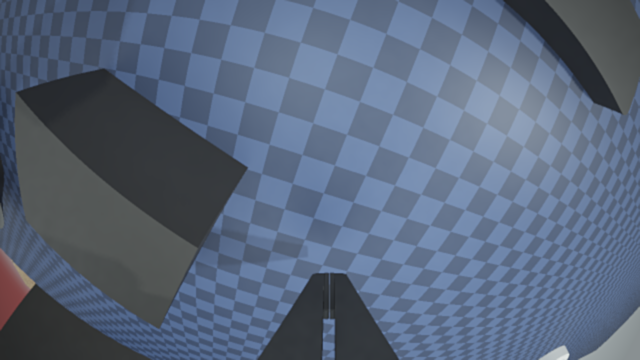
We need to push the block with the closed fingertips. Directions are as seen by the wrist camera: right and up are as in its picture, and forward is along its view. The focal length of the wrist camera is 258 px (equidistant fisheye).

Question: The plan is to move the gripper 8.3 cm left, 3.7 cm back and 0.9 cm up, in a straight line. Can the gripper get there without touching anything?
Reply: No.
